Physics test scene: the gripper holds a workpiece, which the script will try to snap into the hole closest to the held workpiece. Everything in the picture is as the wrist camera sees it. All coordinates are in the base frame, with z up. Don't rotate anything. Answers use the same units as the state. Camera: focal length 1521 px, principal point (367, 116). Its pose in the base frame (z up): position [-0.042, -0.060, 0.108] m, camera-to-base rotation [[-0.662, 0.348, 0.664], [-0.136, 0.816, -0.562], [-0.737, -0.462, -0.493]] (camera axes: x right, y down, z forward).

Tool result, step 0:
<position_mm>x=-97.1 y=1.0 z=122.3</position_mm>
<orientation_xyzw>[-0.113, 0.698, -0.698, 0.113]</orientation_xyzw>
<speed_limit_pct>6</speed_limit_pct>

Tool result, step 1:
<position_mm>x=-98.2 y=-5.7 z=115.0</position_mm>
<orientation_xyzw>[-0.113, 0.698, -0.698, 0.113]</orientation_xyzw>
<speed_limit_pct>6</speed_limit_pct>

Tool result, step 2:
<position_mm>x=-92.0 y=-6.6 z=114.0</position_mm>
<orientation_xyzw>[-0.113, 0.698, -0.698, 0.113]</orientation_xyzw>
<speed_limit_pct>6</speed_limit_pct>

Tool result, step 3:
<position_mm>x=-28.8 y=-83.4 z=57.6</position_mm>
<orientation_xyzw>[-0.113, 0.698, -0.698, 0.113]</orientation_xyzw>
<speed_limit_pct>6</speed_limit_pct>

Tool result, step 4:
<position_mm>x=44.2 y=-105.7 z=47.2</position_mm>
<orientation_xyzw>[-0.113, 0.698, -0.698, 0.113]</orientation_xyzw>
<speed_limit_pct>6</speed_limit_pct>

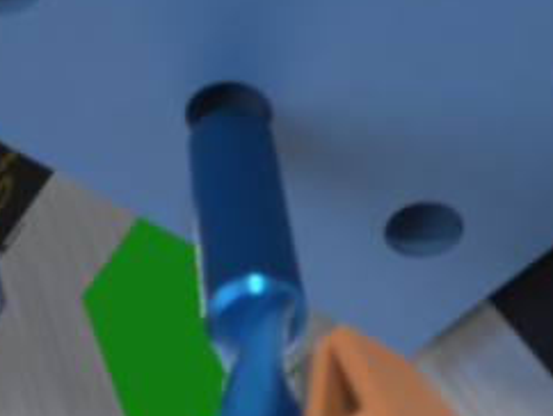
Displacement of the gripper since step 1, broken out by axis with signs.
x=142.4 y=-100.0 z=-67.8

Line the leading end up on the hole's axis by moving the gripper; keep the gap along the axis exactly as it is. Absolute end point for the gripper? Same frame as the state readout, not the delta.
x=43.1 y=-106.1 z=48.3

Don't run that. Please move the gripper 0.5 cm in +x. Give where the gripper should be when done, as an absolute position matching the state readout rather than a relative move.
x=49.2 y=-105.7 z=47.2
